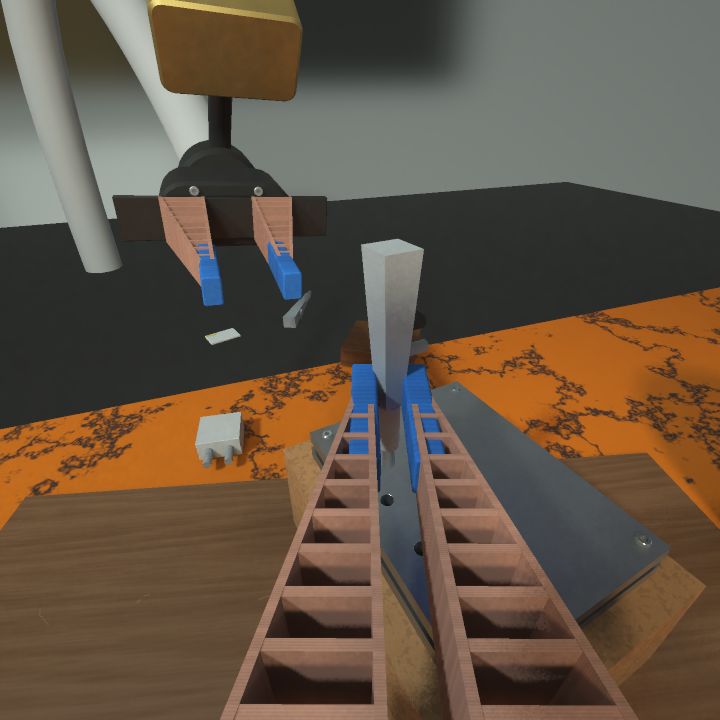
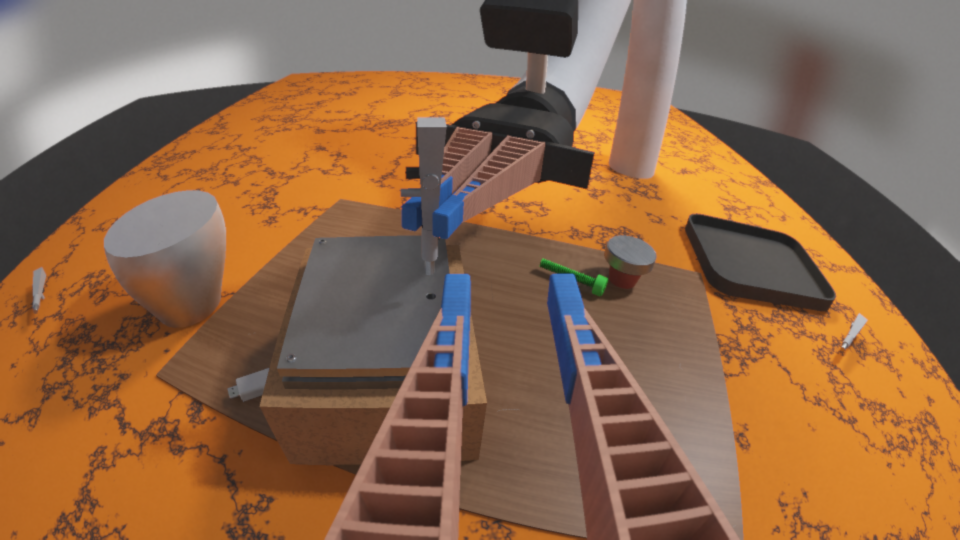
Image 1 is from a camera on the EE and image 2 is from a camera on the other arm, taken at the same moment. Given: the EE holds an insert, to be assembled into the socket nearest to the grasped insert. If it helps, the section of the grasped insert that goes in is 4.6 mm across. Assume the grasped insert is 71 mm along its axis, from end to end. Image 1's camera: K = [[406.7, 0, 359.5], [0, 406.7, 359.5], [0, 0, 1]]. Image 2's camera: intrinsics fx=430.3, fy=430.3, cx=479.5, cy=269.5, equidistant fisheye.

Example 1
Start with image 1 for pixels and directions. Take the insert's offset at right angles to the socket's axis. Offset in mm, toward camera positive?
-1.8 mm

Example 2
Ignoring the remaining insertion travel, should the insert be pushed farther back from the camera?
No.

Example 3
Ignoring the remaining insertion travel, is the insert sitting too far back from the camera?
Yes.
